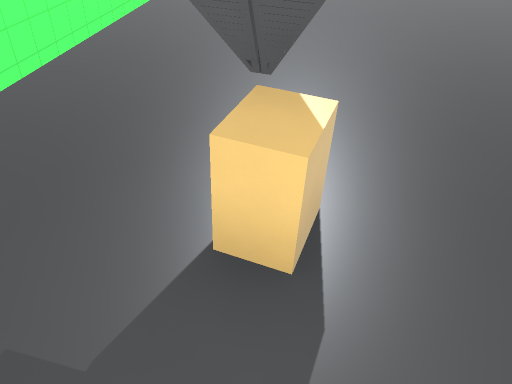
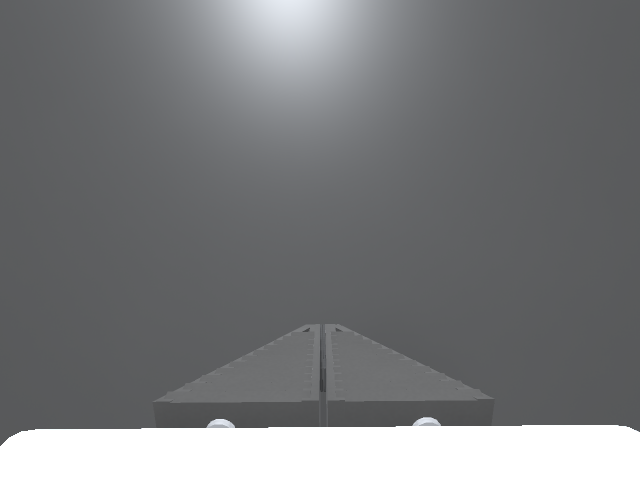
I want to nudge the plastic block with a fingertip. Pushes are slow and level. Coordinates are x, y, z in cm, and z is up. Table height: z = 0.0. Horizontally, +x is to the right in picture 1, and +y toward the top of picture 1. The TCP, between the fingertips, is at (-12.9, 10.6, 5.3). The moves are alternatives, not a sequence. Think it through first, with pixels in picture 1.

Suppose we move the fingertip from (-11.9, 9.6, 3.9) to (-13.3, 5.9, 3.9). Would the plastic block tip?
Center of mass: (274, 177)
Path: (281, 105) to (252, 143)
The push is 3.9 cm up, and the edge of the base is 2.5 cm past the center of mass.
Tipping takes table friction over about 0.6, and most tables have less.
Answer: No

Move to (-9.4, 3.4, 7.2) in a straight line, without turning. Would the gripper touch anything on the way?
Path of the gripper's tip: (262, 68) to (372, 100)
Height above the table: 5.3 cm to 7.2 cm
Nothing is in the way.
Answer: No.

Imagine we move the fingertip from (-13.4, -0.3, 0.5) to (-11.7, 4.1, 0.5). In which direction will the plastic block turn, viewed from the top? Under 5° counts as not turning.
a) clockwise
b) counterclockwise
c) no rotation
Center of mass: (274, 177)
Path: (247, 313) to (287, 230)
Looking along the push, its line passes 0.9 cm right of the center of mass.
Pushing on the right turns it counterclockwise.
Answer: b

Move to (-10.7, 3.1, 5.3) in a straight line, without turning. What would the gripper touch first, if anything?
Path of the gripper's tip: (262, 68) to (329, 151)
Height above the table: 5.3 cm to 5.3 cm
After 2.7 cm, a finger hits the plastic block at (261, 86).
Answer: The plastic block
